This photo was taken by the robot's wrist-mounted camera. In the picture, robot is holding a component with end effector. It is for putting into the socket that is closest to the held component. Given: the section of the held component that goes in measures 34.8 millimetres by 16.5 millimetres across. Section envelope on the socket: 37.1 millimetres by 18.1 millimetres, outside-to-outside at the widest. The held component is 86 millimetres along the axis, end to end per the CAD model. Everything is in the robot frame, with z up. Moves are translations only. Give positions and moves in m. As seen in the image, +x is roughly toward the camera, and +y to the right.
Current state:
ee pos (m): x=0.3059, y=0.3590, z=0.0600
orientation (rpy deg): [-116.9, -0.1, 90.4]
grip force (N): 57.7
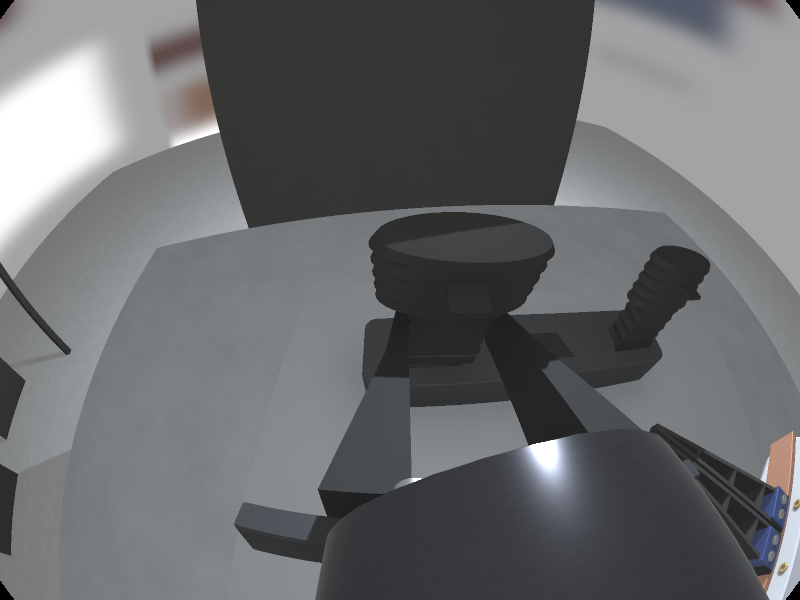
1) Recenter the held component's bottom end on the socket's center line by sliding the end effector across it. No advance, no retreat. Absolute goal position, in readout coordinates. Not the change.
x=0.3056, y=0.3517, z=0.0600
